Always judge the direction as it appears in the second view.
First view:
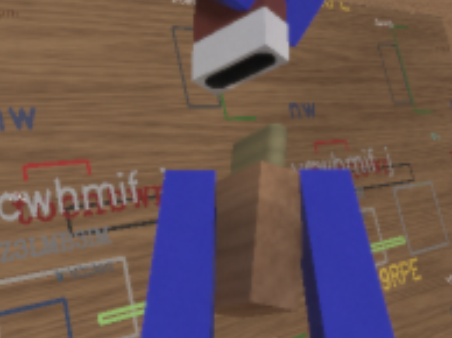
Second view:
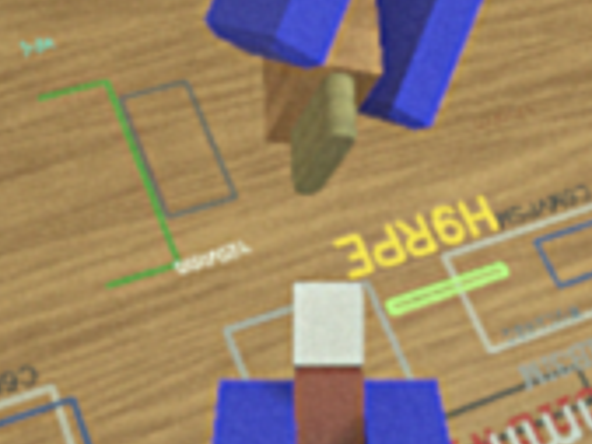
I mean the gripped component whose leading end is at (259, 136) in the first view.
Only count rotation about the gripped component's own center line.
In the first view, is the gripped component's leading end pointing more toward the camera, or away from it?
away
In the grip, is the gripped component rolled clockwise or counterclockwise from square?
counterclockwise
